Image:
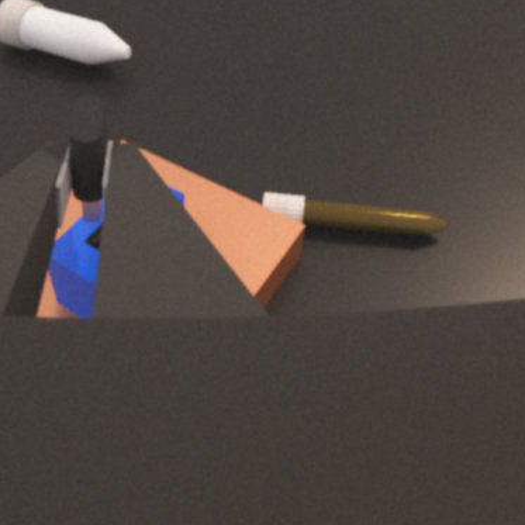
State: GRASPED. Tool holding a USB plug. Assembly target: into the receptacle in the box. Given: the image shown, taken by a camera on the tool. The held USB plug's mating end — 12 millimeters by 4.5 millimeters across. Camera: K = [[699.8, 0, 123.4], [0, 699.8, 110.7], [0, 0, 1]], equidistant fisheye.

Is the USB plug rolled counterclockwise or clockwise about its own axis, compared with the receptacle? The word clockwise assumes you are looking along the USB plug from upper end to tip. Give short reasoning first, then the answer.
Across its tip, its midline runs from (83, 204) to (101, 204)
Matched to the receptacle, that would run from (85, 200) to (99, 208)
So it's rolled about 37° counterclockwise
Answer: counterclockwise
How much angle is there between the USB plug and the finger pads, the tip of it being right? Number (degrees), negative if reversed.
0
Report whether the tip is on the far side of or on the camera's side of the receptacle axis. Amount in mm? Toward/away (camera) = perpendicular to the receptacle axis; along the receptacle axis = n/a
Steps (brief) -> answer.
Tip at (92, 204), receptacle at (106, 231)
Gap along the axis ≈ 10.0 mm
Pushed straight in, it lands at (96, 228)
Its miss has a component of 4.0 px away from the camera
Scale that way ≈ 2.78 px/mm
Offset = 4.0 / 2.78 = 1.4 mm
Answer: far side, 1.4 mm
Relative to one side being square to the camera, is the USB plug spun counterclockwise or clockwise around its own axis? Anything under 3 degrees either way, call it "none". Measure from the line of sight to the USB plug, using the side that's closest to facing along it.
clockwise
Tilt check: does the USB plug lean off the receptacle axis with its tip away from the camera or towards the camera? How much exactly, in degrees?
away, 4 degrees
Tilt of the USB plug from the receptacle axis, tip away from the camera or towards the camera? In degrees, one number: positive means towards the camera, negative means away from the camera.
-4
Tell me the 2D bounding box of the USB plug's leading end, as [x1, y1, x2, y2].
[82, 187, 101, 222]
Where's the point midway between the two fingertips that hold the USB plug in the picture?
(91, 159)
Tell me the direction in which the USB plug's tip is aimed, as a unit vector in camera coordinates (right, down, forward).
[0.00, 0.72, 0.69]
